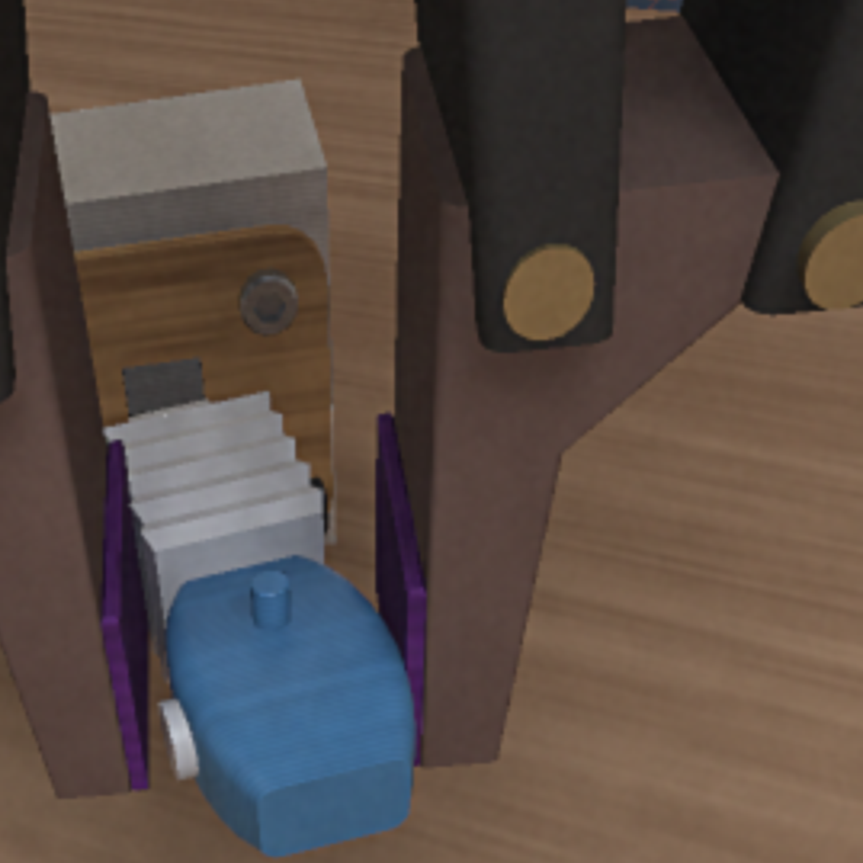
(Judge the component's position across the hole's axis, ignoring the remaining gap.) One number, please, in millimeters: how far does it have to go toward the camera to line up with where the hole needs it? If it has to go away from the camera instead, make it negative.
-4 mm

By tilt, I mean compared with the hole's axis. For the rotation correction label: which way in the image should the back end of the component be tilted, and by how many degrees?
Left, 9°
